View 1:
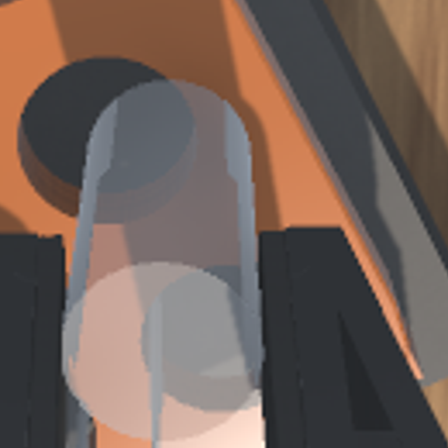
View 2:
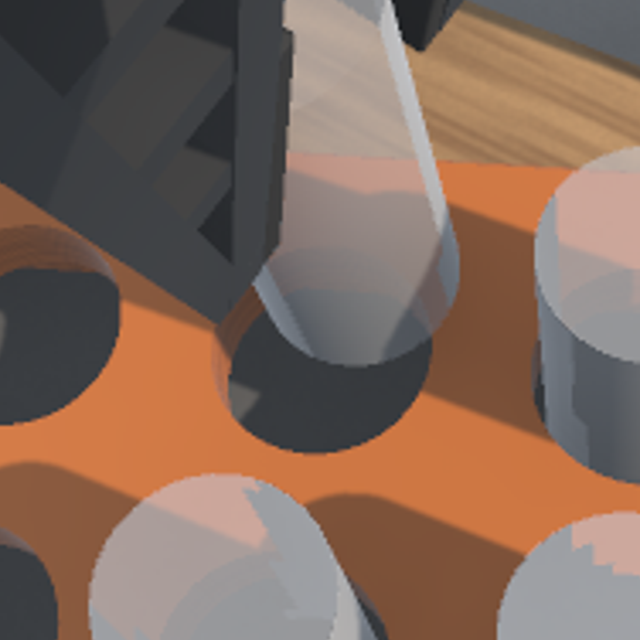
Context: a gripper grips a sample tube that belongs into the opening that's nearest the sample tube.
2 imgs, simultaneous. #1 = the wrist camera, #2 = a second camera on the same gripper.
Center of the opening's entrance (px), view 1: (107,142)
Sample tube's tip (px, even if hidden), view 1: (169,154)
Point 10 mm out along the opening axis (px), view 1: (105,184)
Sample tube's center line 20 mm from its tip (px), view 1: (165,239)
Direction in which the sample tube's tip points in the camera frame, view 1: [0.05, -0.51, 0.86]
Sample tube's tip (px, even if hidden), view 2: (362,276)
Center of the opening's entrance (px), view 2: (320,347)
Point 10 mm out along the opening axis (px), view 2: (301,298)
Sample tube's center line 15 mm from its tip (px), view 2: (329,196)
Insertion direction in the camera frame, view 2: [0.14, 0.43, 0.89]
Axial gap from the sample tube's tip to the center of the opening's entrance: 3 mm
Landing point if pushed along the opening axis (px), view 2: (366,289)
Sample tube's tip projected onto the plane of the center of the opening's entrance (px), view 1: (168,143)
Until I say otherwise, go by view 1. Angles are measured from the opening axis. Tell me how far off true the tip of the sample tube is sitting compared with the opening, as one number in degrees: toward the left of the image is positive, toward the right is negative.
-2°
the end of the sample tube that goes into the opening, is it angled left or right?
right
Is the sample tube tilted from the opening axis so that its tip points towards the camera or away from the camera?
Away
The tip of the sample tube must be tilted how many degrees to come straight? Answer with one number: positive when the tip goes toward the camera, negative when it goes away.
+2°
